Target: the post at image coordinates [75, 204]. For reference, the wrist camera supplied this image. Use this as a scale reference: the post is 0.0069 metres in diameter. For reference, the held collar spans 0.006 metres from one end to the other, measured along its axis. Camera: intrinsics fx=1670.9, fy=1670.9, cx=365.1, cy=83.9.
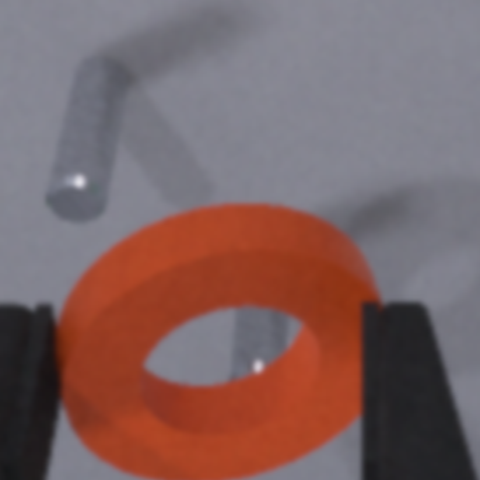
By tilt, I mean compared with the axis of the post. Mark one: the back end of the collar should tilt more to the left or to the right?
left

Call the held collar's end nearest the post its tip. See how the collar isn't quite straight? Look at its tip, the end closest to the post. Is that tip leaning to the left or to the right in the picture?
Left

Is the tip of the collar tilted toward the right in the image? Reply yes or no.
no

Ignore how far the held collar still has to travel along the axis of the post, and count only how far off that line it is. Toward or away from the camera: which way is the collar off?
Toward the camera

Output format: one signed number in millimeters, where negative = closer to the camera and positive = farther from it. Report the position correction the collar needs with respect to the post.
12.0

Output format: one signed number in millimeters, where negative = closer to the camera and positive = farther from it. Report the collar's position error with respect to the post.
-12.0

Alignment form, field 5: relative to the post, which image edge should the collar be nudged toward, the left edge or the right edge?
Left edge
